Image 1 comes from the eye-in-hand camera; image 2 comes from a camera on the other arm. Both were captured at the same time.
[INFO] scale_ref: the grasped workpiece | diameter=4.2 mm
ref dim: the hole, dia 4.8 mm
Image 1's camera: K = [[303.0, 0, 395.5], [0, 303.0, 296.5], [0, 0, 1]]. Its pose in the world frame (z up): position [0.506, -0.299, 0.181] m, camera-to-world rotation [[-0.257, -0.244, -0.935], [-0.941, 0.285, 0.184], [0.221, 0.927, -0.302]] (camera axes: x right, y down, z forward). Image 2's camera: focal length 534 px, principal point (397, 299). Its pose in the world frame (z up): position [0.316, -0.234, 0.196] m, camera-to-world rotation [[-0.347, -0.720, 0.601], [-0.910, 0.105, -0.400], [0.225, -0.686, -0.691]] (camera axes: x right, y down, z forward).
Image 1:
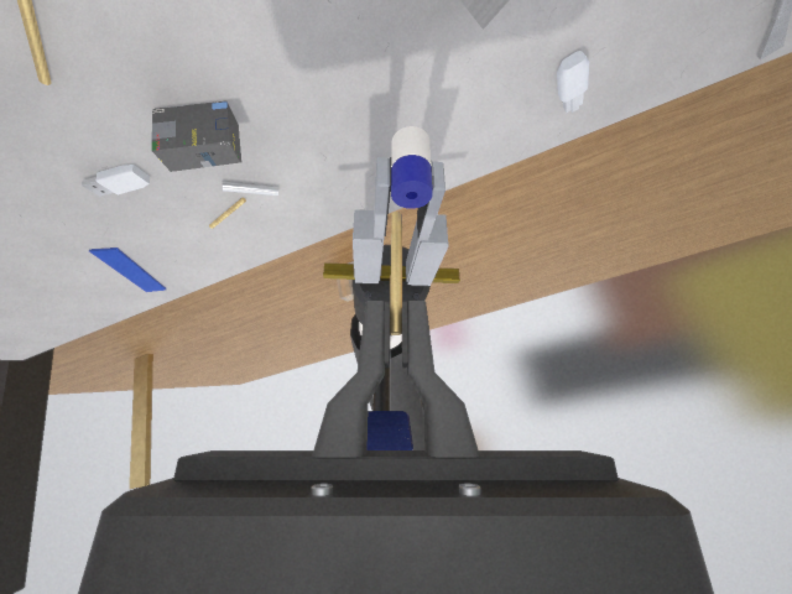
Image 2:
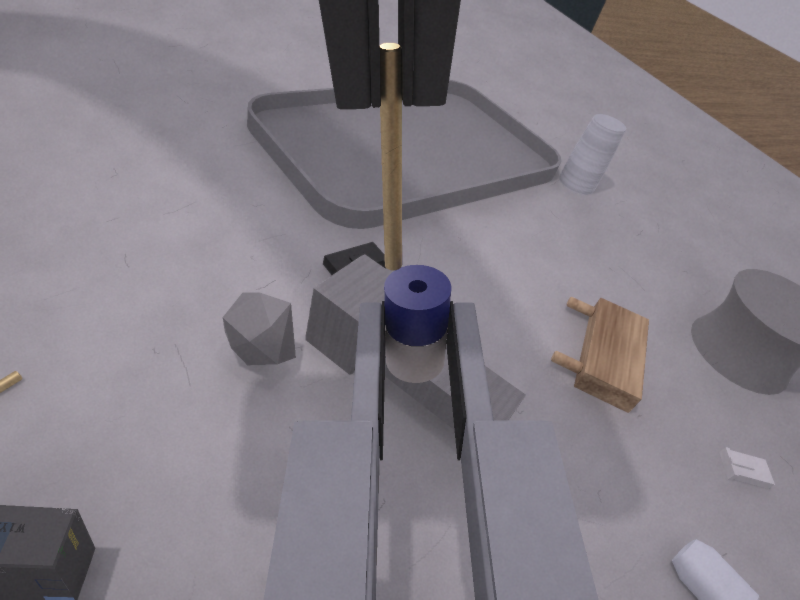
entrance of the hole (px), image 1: (411, 195)
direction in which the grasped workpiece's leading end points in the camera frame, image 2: [0.01, 0.73, 0.68]

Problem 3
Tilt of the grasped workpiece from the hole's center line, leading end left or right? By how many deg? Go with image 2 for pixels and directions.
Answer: right, 1°
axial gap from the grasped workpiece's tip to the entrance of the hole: 0.83 cm
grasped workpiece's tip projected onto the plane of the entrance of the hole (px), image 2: (393, 291)
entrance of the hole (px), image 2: (417, 286)
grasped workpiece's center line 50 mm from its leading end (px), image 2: (389, 46)
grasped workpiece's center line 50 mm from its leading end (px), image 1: (395, 333)
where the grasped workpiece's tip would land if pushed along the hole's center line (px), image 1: (396, 197)
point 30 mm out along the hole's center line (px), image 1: (413, 260)
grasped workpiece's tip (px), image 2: (393, 265)
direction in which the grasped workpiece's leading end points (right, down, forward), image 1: [0.01, -0.93, 0.37]

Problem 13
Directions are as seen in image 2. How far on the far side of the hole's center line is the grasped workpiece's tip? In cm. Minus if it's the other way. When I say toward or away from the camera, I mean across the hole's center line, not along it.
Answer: -0.20

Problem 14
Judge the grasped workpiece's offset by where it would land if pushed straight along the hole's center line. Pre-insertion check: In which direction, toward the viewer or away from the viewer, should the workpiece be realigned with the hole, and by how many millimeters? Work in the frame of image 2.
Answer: Away from the viewer, 2.0 mm

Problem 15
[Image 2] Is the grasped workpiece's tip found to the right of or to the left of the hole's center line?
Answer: left

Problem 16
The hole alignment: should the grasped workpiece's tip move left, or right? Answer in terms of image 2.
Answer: right
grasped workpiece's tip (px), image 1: (396, 214)
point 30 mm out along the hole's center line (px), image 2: (421, 182)

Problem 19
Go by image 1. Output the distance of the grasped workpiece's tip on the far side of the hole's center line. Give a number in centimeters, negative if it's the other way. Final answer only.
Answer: +0.10

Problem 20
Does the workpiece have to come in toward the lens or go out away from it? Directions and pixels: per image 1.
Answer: in

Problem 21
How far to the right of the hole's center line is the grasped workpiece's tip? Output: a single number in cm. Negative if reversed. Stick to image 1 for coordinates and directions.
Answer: -0.63

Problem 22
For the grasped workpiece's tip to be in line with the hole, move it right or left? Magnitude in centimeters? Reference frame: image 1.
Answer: right, 0.63 cm
